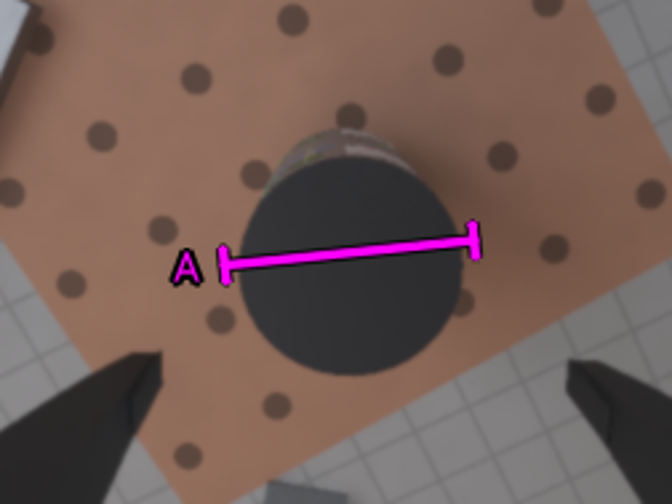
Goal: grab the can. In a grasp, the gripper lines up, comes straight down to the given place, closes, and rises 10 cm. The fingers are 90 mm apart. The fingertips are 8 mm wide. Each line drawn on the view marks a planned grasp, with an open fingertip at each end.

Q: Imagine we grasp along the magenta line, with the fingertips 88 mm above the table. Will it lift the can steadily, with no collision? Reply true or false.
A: true
